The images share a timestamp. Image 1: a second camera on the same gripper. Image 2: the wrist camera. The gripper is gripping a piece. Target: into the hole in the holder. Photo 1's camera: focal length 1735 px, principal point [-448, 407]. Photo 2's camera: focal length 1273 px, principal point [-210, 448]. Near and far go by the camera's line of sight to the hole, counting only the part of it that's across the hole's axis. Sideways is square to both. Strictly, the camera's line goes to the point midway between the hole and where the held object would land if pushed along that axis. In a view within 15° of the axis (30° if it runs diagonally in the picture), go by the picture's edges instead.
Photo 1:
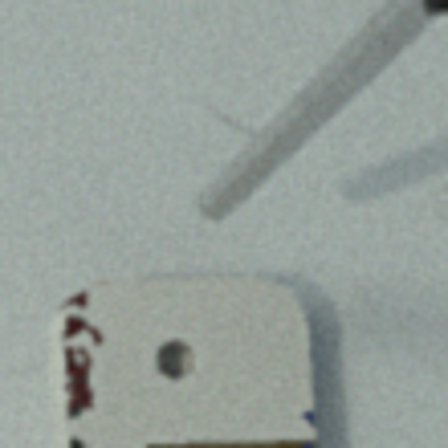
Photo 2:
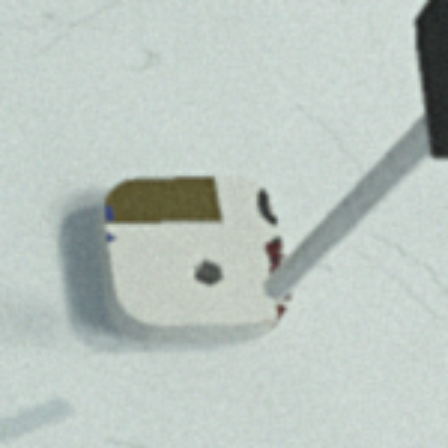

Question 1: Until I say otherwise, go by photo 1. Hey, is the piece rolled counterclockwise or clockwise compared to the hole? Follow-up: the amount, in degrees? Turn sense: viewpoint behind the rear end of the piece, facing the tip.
Hard to tell from this view: probably between 10 degrees clockwise and 19 degrees counterclockwise. I'd look again from closer, or from another side.
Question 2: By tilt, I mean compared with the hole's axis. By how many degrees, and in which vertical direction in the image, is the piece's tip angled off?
8° down
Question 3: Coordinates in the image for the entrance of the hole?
[177, 360]
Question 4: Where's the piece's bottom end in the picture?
[213, 205]
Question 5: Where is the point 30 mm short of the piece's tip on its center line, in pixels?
[376, 44]
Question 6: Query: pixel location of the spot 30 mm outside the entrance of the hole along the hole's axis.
[322, 311]
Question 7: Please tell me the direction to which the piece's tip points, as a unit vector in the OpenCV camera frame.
[0.00, 0.25, 0.97]
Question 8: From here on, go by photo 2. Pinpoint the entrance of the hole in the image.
[207, 272]
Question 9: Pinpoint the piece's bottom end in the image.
[274, 289]
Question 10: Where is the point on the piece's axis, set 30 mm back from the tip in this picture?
[393, 169]
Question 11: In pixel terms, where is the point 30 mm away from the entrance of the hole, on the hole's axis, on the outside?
[289, 126]
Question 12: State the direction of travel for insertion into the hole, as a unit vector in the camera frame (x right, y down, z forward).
[0.01, 0.40, 0.92]
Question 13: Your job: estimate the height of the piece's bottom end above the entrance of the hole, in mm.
15 mm
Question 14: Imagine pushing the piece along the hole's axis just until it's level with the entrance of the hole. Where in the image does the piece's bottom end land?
[234, 349]
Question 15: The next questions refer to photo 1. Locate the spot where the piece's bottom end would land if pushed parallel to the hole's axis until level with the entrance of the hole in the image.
[152, 239]
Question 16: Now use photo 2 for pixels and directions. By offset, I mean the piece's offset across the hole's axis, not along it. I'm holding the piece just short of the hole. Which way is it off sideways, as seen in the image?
Right.
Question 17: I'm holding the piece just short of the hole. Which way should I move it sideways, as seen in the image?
Left.
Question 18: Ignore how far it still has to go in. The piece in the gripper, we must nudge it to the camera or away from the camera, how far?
Away from the camera, 8 mm.
